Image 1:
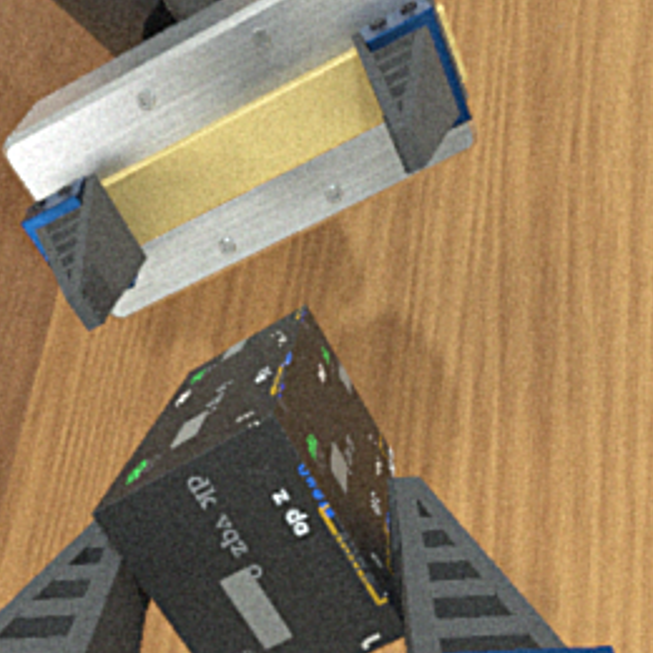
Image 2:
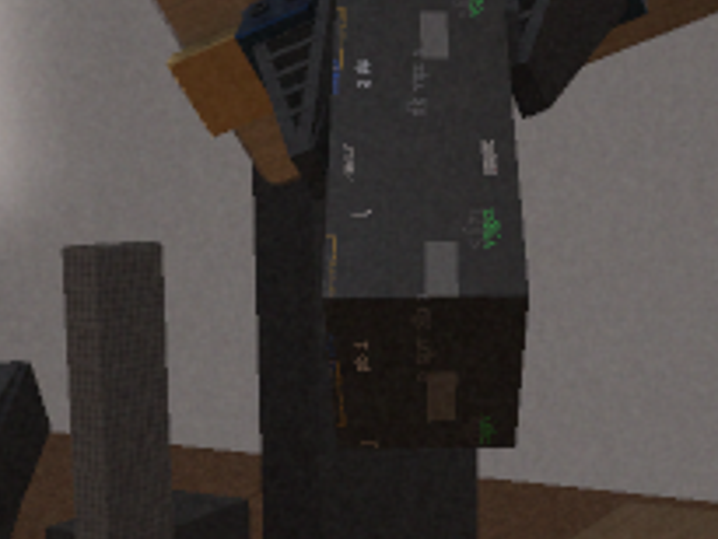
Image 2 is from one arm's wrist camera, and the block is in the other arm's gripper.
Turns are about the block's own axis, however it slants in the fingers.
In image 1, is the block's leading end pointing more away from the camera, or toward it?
Away
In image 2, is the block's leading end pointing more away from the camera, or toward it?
Toward
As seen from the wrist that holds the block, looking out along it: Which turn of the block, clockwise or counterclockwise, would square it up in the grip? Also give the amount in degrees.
Clockwise, 26.3°
